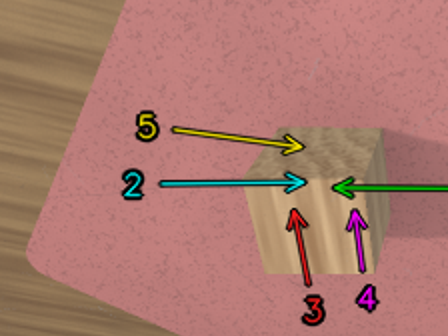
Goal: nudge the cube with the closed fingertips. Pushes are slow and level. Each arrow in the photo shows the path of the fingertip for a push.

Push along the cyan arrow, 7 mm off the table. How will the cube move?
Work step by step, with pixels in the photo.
The push goes from (161, 183) to (303, 182).
In the photo, it goes mostly right.
The center of mass is at (325, 198). Projected to the push's height, it's at (333, 181).
The push's line passes through the center of mass.
Pushing right, through the center of mass, slides it with almost no turn.
Answer: It slides along with almost no turn.
